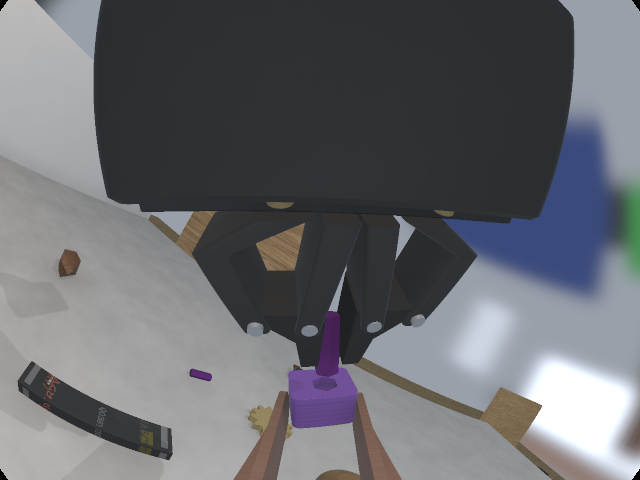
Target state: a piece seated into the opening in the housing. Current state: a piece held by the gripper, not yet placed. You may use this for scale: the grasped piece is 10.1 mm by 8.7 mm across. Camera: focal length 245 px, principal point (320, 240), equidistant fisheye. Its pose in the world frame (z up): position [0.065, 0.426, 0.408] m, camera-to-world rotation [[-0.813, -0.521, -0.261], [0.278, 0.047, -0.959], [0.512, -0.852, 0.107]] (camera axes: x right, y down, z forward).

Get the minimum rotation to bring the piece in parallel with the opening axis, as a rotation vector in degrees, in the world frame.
[-4, 0, 3]
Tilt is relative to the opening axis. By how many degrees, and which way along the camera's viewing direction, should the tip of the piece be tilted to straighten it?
5° away from the camera
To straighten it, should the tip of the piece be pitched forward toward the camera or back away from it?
The tip should be pitched back away from the camera.
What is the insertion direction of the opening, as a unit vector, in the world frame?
[-0.51, 0.00, -0.86]
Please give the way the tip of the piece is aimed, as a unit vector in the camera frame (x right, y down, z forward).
[-0.01, 1.00, -0.04]
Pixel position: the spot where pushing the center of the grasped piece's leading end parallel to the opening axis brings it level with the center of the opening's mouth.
(325, 386)
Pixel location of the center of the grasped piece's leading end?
(326, 371)
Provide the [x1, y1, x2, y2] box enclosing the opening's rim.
[312, 376, 337, 390]
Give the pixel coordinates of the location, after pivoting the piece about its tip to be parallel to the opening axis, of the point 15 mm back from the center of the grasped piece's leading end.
(328, 340)
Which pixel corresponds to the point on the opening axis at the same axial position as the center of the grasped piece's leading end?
(325, 368)
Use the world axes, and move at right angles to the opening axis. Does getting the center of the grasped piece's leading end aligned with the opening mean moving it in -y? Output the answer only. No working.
yes
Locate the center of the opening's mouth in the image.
(324, 383)
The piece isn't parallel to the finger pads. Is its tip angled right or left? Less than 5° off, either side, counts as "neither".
neither
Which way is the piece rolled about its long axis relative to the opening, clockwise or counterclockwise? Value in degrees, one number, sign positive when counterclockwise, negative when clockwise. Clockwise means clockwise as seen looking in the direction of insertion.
-2
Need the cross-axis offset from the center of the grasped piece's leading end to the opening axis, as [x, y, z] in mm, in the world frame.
[-0.2, -2.4, 0.1]
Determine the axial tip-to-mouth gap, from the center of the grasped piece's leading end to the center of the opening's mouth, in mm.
7.8 mm
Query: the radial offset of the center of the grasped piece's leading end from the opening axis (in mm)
2.4 mm
